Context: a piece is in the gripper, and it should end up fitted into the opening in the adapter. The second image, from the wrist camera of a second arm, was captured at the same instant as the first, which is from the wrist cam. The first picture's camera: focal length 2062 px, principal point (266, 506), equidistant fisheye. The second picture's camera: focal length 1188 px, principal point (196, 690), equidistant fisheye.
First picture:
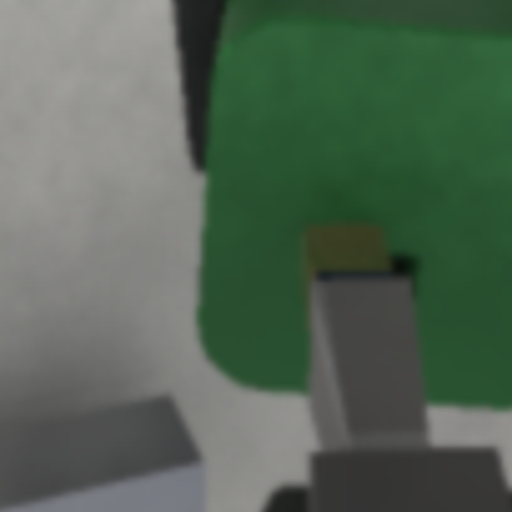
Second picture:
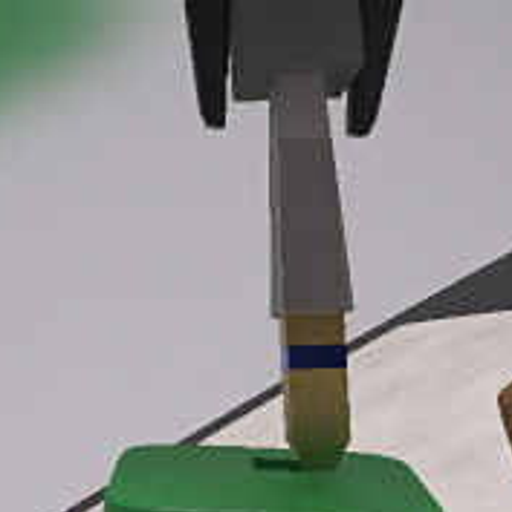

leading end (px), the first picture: (338, 239)
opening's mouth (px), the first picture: (376, 289)
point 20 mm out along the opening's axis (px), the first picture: (382, 394)
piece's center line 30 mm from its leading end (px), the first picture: (380, 455)
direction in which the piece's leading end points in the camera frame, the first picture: [-0.06, -0.59, 0.81]
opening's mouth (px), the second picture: (283, 464)
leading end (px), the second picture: (319, 469)
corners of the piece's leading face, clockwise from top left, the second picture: (303, 469), (330, 468), (334, 470), (307, 471)
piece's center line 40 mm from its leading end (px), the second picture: (295, 84)
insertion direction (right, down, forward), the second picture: [-0.04, 0.92, 0.38]
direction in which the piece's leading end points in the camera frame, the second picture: [0.06, 0.97, 0.25]
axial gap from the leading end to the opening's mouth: 0.5 mm
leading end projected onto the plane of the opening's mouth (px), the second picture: (318, 474)
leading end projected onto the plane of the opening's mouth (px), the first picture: (338, 237)
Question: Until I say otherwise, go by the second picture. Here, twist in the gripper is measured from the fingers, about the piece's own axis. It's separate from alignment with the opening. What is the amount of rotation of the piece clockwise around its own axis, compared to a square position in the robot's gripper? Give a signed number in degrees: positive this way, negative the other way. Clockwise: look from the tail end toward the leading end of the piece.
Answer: 0
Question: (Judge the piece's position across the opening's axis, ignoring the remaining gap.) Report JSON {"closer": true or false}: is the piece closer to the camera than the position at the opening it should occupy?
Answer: {"closer": true}
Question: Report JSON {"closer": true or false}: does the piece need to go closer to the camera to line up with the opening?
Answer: {"closer": false}
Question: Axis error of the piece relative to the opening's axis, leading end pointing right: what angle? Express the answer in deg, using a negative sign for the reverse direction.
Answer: 6
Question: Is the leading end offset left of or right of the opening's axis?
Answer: right
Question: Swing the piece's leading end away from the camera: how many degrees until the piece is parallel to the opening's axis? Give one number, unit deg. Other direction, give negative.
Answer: 7
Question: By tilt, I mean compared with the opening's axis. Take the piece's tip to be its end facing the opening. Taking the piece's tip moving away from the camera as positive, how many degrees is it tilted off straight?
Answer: -7°
